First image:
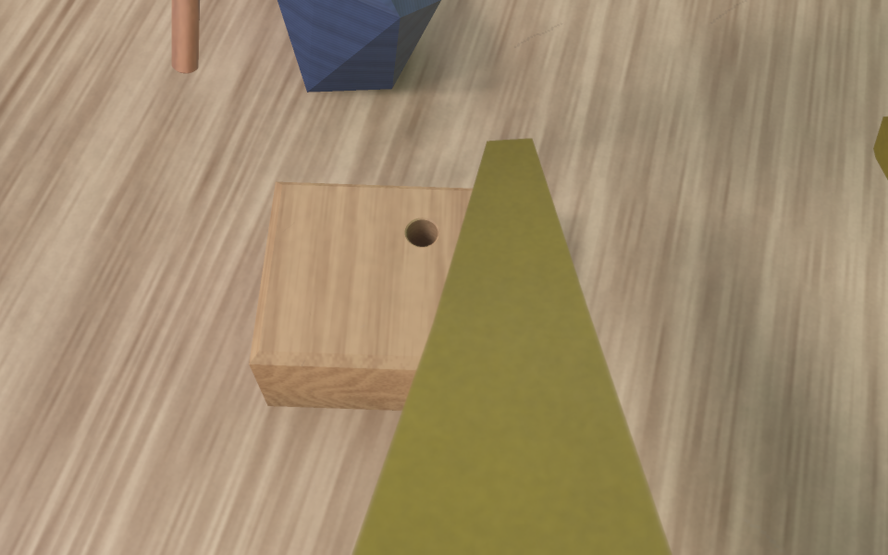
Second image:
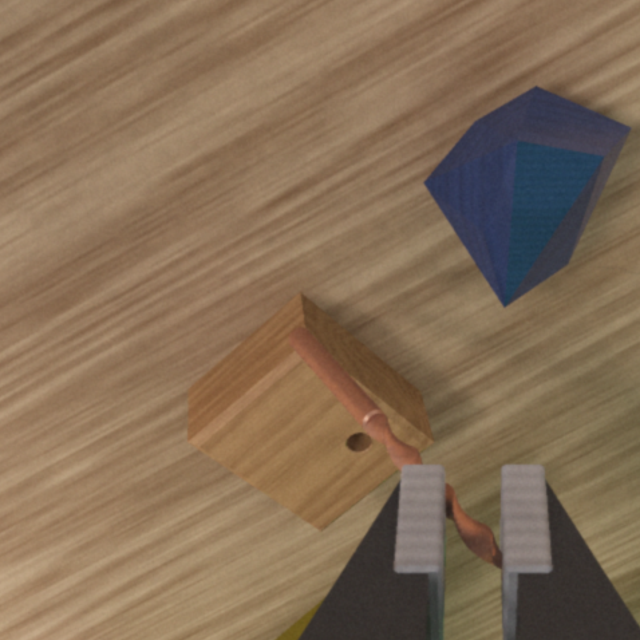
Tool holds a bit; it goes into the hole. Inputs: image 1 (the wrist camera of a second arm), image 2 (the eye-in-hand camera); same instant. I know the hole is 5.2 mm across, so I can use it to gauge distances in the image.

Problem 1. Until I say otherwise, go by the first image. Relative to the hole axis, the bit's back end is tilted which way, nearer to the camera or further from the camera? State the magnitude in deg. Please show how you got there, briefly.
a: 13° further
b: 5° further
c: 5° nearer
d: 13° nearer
If it were straight, the bit would be seen about 43° from end-on
It's seen about 56° from end-on
Its back end leans 56 - 43 = 13° further from the camera, so its leading end points nearer to the camera
=> a
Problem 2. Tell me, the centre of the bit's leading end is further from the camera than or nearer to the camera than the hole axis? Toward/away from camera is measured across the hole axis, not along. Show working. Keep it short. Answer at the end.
The first image: leading end at (185, 67), hole at (422, 232)
The second image: leading end at (298, 336), hole at (359, 443)
Let g be the gap along the axis, d the offset away from the first image's camera, and s the offset to the right in the first image
s ≈ -31.4 mm
In the first image it looks 26.1 mm out along the axis: 0.52 g + 0.84 d + 0.18 s = 26.1
In the second image it looks -19.9 mm out along the axis: 0.64 g - 0.59 d + 0.49 s = -19.9
Solving: g = 17.7 mm, d = 26.8 mm
=> further
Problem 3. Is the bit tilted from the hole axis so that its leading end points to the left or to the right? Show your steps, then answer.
Leading end at (185, 67)
10 mm back along its center line: (185, 9)
If it were straight, that would be at (168, 21)
The difference has a component of 17.7 px to the right
At about 6.98 px/mm, that's 17.7 / 6.98 = 2.5 mm
Its back end leans asin(2.5 / 10) = 14° that way, so its leading end points to the left
=> left
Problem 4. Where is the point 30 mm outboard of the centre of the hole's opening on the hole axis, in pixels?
(420, 116)
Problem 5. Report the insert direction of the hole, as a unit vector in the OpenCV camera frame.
[-0.01, 0.48, 0.88]
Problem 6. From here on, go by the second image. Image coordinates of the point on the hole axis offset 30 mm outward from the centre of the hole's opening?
(377, 545)
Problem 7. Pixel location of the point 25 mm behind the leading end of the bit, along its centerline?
(363, 408)
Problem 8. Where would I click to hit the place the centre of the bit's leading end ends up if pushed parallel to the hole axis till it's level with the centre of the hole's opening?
(291, 283)
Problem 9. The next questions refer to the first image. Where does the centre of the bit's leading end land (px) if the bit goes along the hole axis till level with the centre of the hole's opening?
(209, 137)
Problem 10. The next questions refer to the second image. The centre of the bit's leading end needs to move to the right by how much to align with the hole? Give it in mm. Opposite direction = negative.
+8.1
